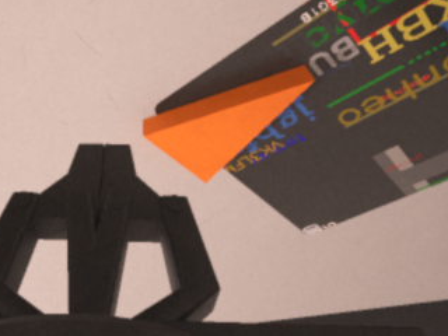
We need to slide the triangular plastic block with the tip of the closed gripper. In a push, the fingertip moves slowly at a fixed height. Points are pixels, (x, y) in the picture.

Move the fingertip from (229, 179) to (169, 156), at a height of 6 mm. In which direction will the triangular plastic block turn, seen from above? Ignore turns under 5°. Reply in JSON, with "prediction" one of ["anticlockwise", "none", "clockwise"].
{"prediction": "clockwise"}
